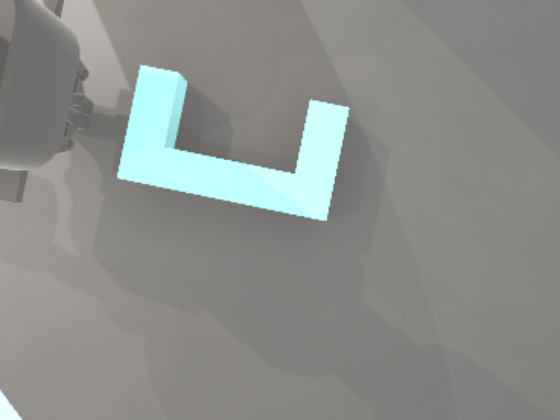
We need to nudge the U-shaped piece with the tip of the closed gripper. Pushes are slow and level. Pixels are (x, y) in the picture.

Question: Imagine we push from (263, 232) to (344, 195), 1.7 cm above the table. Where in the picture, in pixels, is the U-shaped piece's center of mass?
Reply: (232, 158)

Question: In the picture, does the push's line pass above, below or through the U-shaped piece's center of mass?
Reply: Below it

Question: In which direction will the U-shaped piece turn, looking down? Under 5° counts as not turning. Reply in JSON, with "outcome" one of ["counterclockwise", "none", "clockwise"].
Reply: {"outcome": "counterclockwise"}
